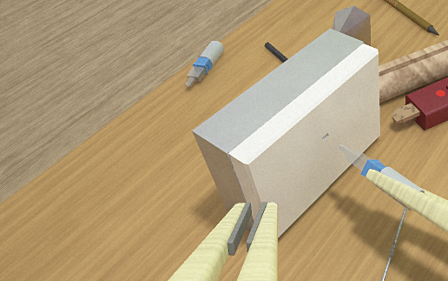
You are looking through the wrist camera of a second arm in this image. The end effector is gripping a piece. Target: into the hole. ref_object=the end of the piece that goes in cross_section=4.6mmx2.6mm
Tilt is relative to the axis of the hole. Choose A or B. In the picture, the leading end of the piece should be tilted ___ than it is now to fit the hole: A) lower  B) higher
A
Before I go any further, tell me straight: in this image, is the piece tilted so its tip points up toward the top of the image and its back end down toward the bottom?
Yes
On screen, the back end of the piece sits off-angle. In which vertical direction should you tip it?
Up
